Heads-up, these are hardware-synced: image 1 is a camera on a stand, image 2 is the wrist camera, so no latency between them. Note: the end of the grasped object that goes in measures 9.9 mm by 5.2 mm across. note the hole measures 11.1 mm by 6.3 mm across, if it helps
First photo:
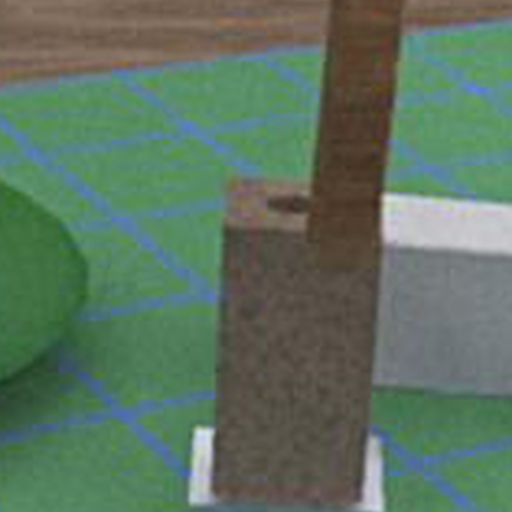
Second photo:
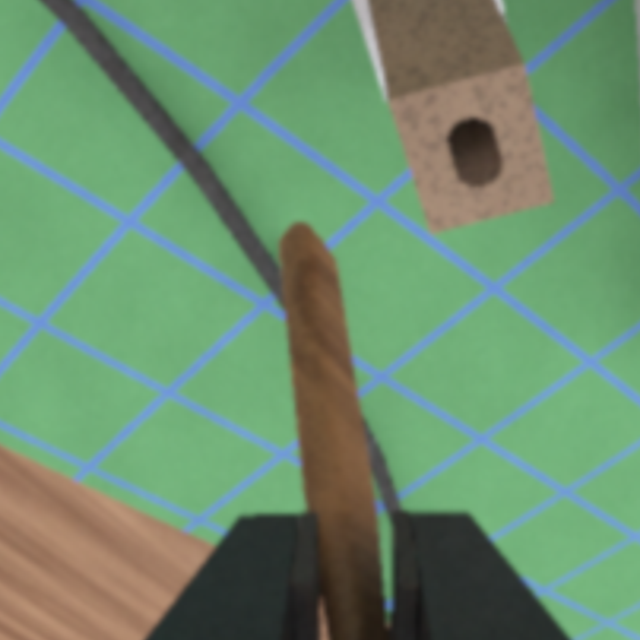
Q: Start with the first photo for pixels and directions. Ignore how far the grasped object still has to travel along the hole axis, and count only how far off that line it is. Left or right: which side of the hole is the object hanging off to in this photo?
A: right
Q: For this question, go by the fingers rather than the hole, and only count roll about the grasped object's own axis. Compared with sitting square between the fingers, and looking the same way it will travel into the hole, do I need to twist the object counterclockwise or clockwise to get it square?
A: clockwise
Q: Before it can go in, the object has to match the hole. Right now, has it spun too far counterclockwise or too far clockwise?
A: counterclockwise
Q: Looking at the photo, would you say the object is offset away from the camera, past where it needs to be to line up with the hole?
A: No
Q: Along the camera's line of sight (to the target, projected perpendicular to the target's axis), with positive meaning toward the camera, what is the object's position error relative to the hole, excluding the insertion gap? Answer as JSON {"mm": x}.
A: {"mm": 24.6}
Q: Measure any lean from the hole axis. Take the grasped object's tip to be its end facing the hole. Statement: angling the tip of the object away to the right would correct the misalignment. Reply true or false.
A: true
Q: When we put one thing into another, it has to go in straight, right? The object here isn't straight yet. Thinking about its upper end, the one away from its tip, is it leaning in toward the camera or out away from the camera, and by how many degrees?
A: Out away from the camera, 2 degrees.
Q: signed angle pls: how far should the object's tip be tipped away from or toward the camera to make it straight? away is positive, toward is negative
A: +2°
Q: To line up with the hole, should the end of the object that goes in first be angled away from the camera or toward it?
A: away
